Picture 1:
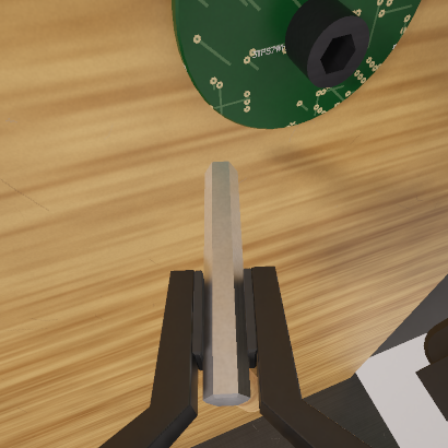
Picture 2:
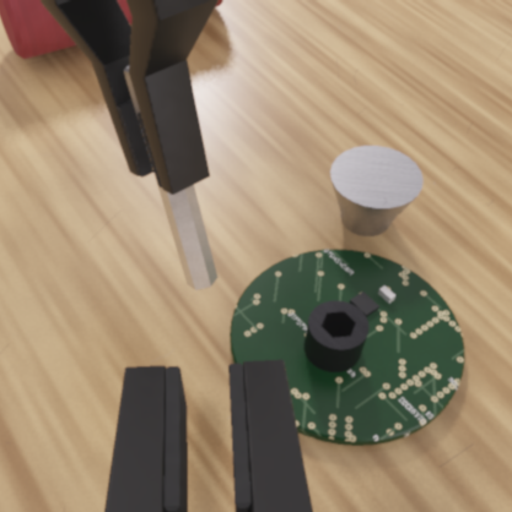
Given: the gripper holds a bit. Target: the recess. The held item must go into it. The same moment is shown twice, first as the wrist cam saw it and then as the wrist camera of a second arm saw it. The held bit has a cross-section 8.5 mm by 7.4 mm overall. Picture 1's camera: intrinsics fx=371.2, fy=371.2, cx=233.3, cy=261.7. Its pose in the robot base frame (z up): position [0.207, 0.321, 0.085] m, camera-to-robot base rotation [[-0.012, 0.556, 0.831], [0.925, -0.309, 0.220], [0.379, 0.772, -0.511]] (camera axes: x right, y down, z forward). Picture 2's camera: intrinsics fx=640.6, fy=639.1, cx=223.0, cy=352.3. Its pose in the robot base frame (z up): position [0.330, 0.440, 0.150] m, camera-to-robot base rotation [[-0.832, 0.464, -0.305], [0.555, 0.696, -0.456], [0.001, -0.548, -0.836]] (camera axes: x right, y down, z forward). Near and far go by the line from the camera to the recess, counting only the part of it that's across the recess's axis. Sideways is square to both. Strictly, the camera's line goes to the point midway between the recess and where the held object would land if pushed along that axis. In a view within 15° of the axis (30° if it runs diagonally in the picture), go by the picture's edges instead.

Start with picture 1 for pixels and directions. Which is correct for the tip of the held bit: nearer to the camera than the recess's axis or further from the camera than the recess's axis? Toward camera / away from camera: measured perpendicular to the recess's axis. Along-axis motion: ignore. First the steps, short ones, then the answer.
Picture 1: leading end at [221, 171], recess at [338, 54]
Picture 2: leading end at [202, 282], recess at [338, 324]
Let g be the gap along the axis, d the offset away from picture 1's camera, and s the offset to the right in picture 1
s ≈ -37.6 mm
In picture 1 it looks -4.9 mm out along the axis: 0.71 g + 0.68 d + 0.19 s = -4.9
In picture 2 it looks 2.4 mm out along the axis: 0.6 g - 0.8 d - 0.04 s = 2.4
Solving: g = 2.5 mm, d = 0.7 mm
=> further

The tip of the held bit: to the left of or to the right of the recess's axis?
left

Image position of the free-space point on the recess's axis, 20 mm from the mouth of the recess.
[390, 103]

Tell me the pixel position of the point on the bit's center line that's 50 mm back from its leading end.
[225, 362]

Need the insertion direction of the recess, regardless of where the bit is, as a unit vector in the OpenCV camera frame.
[-0.38, -0.77, 0.51]

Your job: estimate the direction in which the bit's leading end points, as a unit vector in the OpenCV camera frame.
[-0.04, -0.84, 0.54]

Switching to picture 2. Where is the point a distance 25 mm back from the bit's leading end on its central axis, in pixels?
[179, 198]

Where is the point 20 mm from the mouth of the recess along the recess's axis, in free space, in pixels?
[351, 274]

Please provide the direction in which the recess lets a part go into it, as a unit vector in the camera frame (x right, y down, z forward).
[0.00, 0.55, 0.84]

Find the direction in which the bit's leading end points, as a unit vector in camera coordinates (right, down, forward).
[0.21, 0.75, 0.63]

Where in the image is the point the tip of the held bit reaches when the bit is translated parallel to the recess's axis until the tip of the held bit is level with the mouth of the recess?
[203, 288]

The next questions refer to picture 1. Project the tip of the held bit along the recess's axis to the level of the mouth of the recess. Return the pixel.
[217, 165]

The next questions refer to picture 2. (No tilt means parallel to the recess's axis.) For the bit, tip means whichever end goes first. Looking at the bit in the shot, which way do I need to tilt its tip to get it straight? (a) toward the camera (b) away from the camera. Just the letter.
b

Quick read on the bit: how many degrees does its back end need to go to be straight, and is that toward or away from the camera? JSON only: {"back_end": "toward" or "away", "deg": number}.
{"back_end": "toward", "deg": 15}
